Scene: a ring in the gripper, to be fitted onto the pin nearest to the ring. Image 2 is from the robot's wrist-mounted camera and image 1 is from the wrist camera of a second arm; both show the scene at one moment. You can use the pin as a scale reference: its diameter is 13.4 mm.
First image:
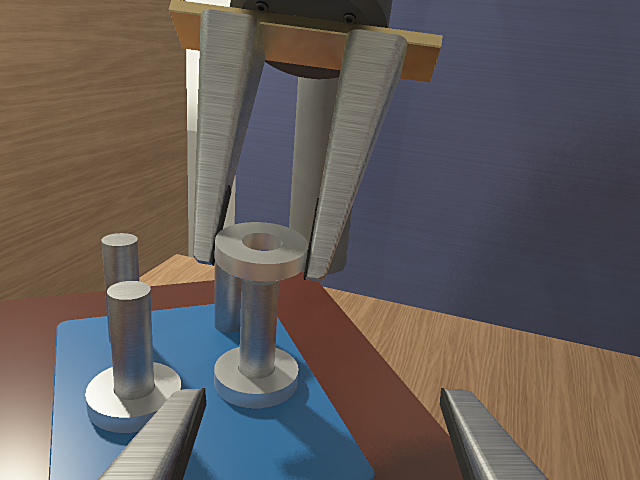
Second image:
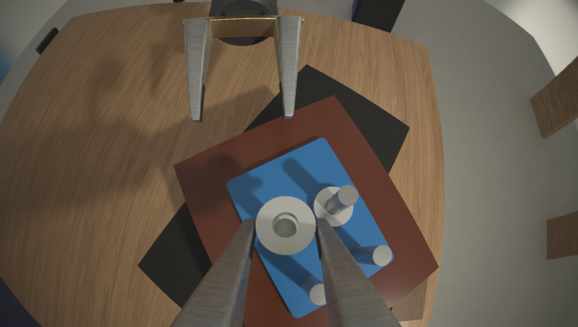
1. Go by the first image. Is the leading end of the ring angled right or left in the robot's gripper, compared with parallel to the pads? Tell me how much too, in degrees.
0.0°
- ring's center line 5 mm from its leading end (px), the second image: (285, 225)
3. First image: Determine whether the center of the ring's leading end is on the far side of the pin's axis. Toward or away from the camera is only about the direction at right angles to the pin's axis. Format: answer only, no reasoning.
no
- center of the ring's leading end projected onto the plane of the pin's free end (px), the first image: (260, 278)
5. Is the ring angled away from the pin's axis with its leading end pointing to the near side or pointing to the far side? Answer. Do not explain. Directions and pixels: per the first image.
far side
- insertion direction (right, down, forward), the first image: [-0.08, 0.92, 0.38]
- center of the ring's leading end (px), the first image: (260, 258)
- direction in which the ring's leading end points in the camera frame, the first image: [-0.12, 0.89, 0.44]
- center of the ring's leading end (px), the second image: (285, 226)
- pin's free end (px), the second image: (285, 229)
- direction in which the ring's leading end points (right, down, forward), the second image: [0.00, 0.43, 0.90]
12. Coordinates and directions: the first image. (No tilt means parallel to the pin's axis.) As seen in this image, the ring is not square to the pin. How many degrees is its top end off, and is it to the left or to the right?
1.6 degrees, to the right
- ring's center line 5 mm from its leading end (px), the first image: (261, 245)
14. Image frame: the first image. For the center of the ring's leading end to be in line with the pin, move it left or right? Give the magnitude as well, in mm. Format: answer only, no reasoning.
0 mm
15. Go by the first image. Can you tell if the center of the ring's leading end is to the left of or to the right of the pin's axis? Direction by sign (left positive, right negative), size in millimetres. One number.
0
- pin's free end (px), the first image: (260, 277)
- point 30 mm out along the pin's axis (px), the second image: (287, 224)
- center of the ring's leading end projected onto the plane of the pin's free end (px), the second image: (285, 227)
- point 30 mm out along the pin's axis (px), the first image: (264, 196)
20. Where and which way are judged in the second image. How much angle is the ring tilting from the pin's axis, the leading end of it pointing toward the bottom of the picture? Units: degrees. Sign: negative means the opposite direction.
3.9
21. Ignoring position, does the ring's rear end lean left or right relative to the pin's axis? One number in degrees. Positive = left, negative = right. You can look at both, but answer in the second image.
2.4
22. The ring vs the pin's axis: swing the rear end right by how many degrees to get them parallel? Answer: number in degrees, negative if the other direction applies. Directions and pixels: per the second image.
2.4
